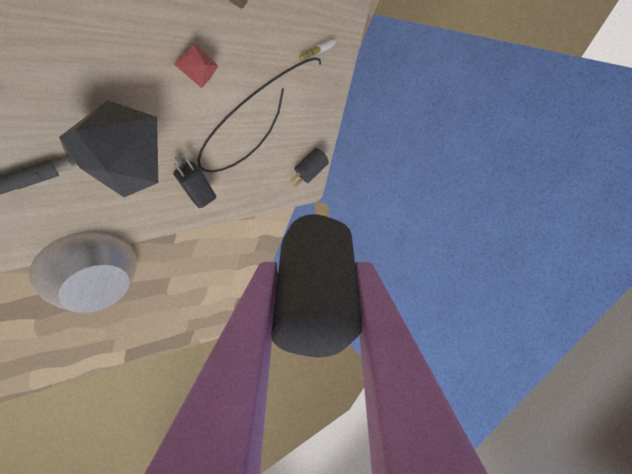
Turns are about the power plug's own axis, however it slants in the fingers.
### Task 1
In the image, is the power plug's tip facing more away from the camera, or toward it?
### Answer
away
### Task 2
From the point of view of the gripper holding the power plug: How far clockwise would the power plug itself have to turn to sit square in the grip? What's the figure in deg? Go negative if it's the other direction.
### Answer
-25
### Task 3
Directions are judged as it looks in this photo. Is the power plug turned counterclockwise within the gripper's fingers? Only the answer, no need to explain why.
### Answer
no
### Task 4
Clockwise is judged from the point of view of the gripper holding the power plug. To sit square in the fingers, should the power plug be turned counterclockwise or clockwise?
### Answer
counterclockwise
